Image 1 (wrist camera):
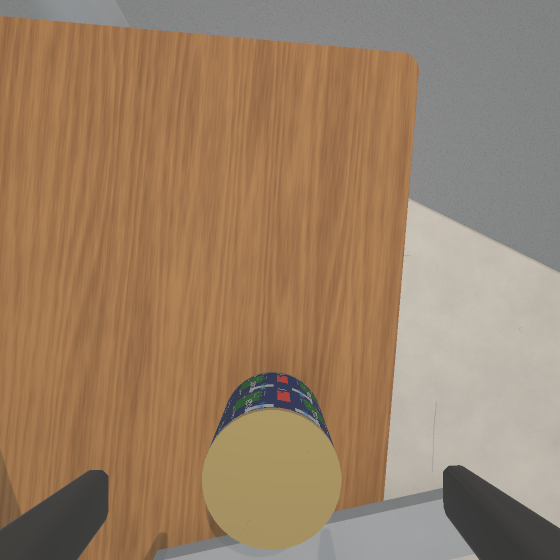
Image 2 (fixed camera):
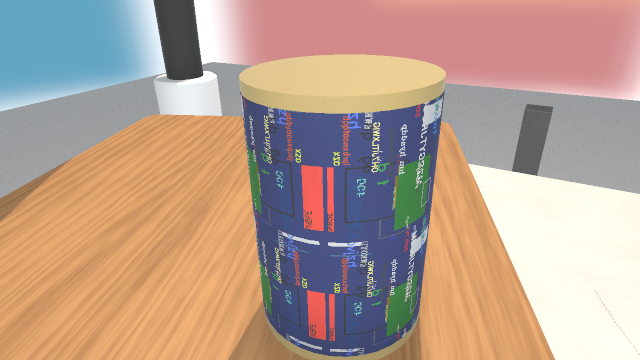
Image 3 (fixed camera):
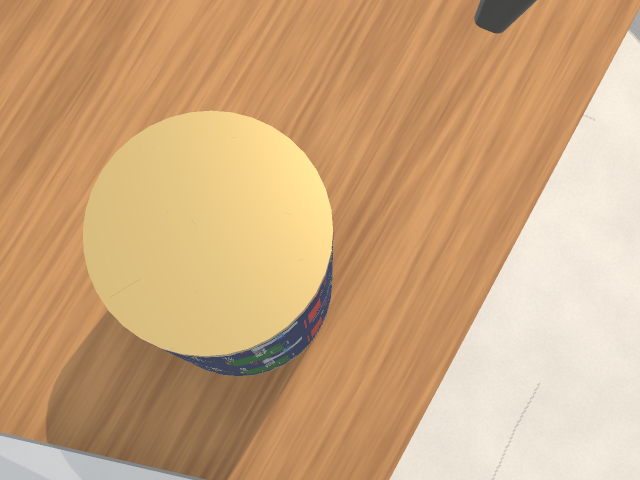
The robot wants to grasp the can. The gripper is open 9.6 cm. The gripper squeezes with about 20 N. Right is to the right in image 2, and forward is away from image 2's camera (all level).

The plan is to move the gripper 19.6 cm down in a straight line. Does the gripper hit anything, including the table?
No.
